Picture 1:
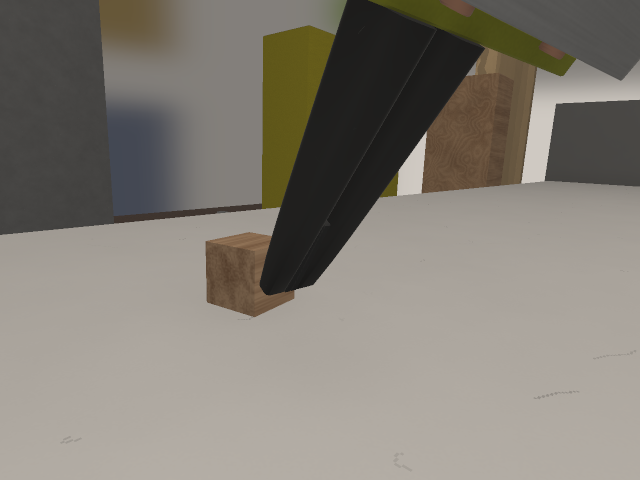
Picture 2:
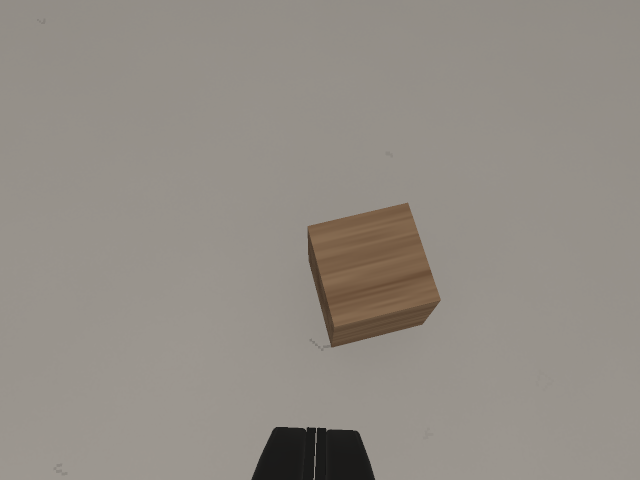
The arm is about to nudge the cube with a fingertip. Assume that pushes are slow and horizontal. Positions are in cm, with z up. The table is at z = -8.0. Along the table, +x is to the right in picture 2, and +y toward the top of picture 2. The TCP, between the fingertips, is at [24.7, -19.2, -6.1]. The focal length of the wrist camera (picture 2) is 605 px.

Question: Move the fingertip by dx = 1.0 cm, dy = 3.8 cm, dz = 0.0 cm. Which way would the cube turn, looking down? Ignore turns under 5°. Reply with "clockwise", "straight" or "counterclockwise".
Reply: clockwise
